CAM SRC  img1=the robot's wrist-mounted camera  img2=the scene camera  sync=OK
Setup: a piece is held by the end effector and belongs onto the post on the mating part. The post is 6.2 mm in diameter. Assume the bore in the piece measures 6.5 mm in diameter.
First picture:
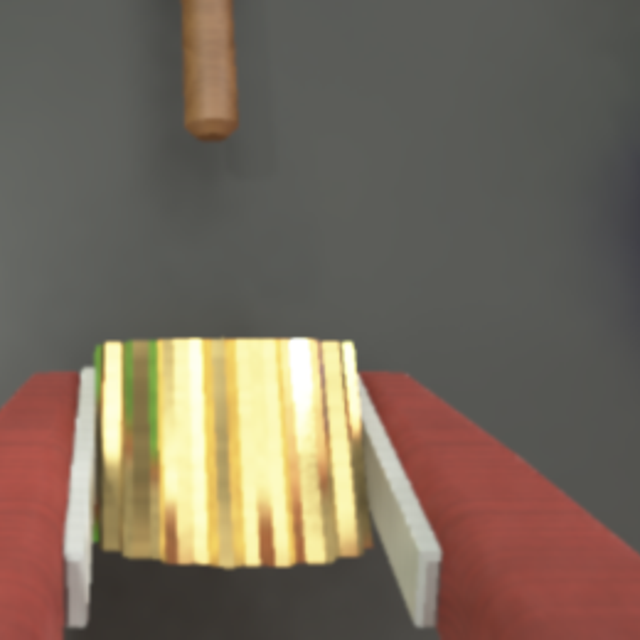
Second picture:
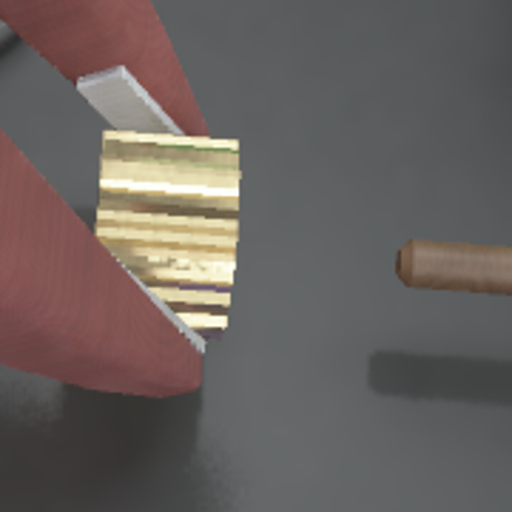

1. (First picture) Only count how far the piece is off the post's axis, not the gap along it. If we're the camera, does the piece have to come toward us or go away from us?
away from us
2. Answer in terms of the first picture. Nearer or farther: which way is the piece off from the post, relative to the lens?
Nearer
